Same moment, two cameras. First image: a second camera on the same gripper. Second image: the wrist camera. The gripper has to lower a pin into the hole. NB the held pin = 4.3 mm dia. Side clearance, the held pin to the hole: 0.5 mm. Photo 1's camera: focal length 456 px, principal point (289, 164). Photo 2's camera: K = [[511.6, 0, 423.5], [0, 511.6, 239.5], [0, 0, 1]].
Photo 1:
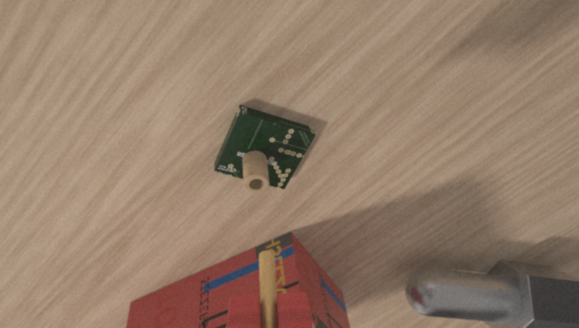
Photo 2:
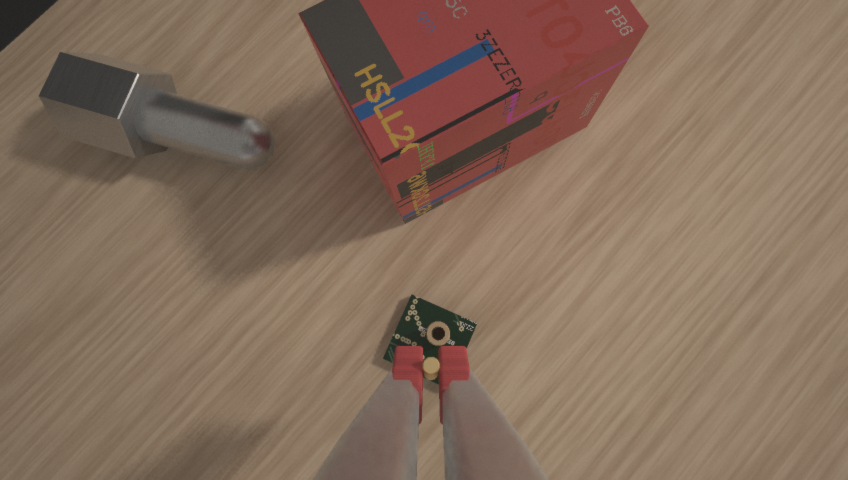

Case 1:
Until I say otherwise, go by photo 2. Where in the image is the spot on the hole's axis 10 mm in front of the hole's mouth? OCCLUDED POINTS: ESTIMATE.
(437, 332)
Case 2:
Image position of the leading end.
(430, 372)
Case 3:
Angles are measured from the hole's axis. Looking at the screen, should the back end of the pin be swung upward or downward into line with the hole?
downward
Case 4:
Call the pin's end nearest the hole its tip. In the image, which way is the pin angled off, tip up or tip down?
Tip down
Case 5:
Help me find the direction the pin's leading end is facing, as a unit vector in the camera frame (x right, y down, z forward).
[0.01, 0.30, 0.95]
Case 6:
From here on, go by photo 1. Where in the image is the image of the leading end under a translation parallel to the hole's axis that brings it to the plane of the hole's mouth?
(258, 157)
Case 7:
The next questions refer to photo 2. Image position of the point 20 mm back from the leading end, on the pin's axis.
(430, 368)
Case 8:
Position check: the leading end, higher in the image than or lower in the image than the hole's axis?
Lower
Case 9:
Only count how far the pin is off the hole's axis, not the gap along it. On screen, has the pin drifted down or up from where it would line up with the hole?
Down
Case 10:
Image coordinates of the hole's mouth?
(437, 333)
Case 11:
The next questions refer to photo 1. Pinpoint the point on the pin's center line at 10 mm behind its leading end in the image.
(268, 287)
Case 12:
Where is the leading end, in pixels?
(266, 254)
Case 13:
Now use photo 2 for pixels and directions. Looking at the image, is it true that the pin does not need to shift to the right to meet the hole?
No
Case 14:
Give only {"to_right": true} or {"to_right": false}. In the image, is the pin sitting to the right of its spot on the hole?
{"to_right": false}
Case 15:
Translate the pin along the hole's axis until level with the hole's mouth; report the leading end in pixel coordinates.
(435, 366)
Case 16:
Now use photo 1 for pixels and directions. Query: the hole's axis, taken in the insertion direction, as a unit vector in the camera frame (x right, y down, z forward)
[-0.11, -0.64, 0.76]
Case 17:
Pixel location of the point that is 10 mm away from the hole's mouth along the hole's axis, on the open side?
(258, 204)
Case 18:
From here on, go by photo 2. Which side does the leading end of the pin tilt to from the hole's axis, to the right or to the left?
Left
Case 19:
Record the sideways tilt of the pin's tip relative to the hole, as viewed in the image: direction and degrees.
Left, 2°
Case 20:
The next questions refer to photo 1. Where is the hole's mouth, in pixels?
(256, 184)
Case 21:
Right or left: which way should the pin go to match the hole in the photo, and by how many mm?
Left, 1.3 mm
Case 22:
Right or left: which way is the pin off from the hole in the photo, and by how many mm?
Right, 1.3 mm
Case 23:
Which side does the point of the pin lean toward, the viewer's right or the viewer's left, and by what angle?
The viewer's right, 3°
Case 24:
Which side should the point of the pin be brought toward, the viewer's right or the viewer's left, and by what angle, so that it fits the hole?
The viewer's left, 3°
